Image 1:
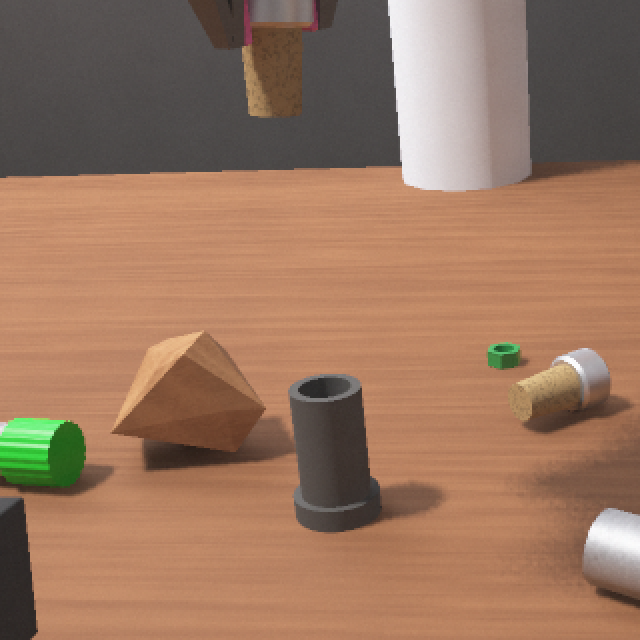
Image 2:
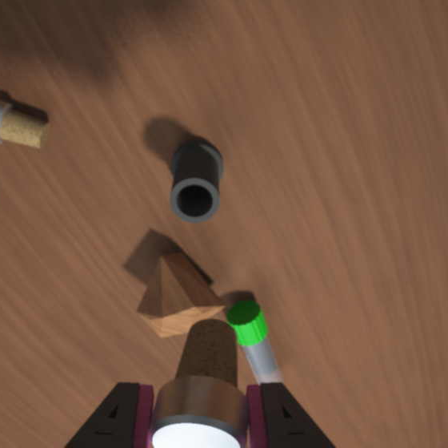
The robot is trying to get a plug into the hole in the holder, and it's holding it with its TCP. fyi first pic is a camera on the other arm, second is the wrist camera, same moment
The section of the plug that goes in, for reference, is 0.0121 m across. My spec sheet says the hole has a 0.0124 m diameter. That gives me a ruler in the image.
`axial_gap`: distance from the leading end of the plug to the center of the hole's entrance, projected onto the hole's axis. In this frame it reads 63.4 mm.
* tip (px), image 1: (275, 114)
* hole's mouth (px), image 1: (324, 387)
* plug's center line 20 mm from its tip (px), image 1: (270, 11)
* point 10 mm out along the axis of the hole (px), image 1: (320, 347)
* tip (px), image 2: (212, 336)
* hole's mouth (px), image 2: (194, 201)
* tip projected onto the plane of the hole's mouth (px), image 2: (212, 199)
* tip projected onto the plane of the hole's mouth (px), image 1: (309, 397)
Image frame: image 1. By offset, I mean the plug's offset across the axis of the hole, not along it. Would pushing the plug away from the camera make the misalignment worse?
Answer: No
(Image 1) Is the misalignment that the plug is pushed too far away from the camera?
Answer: No
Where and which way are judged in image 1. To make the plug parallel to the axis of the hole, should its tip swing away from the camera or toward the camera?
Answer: away
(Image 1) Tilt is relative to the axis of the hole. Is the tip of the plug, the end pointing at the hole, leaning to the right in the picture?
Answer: No
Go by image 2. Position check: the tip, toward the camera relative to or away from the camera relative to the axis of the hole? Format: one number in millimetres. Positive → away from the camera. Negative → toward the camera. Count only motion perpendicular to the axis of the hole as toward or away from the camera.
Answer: -0.7
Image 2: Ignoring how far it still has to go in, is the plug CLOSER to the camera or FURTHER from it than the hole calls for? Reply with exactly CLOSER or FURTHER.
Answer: CLOSER
